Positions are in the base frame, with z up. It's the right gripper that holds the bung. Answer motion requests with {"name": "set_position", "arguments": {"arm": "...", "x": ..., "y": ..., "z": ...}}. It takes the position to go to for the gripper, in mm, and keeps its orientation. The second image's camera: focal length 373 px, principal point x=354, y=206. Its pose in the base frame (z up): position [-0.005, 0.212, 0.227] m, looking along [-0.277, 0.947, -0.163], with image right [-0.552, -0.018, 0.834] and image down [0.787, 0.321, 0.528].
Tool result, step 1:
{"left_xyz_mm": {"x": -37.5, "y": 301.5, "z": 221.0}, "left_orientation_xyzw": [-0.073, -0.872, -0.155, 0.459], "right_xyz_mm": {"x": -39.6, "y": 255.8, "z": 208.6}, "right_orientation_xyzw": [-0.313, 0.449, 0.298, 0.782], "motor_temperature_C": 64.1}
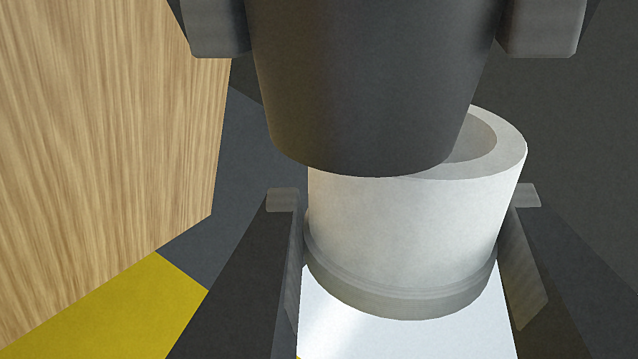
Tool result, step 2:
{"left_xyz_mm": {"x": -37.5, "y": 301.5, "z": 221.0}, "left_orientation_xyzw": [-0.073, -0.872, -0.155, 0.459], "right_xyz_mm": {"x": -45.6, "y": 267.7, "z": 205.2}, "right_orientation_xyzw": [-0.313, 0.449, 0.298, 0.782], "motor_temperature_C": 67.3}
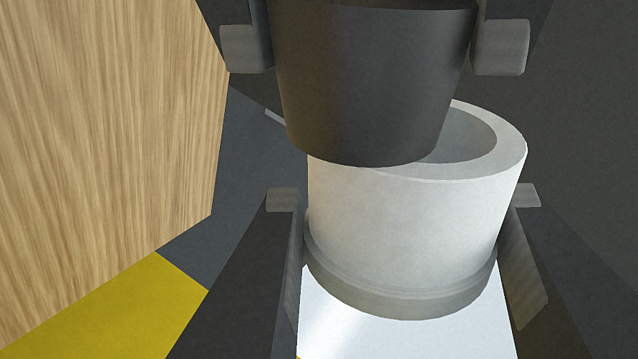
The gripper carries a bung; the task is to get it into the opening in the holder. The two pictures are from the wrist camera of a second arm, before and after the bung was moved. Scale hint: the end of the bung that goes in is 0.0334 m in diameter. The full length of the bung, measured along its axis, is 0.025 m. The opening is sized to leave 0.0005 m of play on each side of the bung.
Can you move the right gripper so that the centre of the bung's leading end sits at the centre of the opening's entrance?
{"name": "set_position", "arguments": {"arm": "right", "x": -55.1, "y": 271.2, "z": 213.0}}
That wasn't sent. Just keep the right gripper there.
{"name": "set_position", "arguments": {"arm": "right", "x": -45.6, "y": 267.7, "z": 205.2}}
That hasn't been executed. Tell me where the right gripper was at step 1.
{"x": -39.6, "y": 255.8, "z": 208.6}
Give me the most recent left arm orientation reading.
[-0.073, -0.872, -0.155, 0.459]
